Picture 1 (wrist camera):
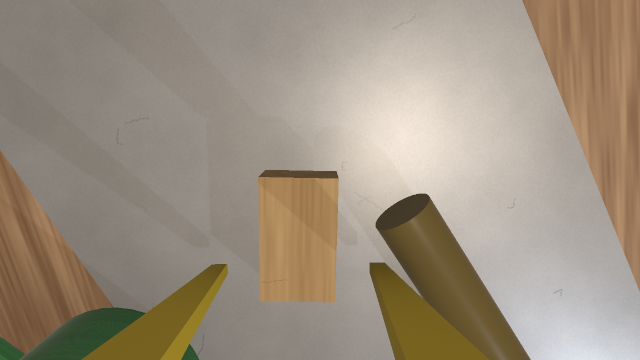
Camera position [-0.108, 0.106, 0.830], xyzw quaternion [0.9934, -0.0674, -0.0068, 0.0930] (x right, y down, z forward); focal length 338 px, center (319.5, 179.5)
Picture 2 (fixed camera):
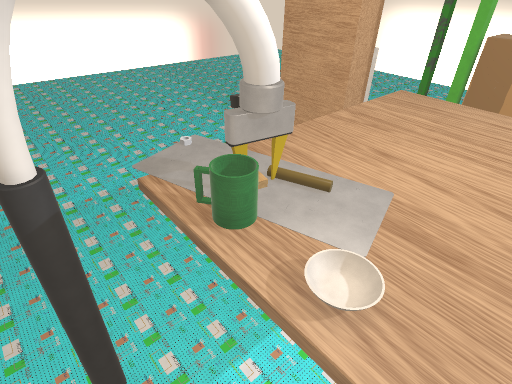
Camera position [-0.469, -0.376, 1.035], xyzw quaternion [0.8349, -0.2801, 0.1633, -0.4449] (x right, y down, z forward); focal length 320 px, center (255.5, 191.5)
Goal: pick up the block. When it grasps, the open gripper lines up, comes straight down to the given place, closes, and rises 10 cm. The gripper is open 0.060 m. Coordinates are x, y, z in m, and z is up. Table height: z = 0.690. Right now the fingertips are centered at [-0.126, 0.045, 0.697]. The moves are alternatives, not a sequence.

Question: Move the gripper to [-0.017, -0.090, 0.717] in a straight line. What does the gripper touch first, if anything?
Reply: The rod

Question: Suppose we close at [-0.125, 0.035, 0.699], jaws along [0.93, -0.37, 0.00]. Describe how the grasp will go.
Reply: It slips out as the fingers close.

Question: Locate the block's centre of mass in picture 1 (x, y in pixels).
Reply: [299, 234]

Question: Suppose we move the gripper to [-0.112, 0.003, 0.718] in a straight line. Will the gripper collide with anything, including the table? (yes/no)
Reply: no

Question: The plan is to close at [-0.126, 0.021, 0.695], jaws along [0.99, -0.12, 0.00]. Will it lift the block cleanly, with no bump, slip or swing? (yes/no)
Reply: no

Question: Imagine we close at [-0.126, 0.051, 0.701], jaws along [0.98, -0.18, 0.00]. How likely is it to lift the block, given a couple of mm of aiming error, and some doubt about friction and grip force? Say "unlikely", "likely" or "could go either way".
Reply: likely

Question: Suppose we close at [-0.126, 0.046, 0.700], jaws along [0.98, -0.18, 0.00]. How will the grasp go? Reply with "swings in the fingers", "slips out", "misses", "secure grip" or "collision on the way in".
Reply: secure grip

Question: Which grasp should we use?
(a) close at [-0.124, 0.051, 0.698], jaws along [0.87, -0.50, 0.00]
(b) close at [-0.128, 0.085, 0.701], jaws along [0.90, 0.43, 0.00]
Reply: (a)

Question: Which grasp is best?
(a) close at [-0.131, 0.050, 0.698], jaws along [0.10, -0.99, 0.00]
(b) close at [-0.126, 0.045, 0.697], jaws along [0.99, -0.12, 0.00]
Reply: (b)

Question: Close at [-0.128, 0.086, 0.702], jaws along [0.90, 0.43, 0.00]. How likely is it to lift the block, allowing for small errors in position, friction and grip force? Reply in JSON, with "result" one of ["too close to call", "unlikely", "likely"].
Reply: {"result": "unlikely"}
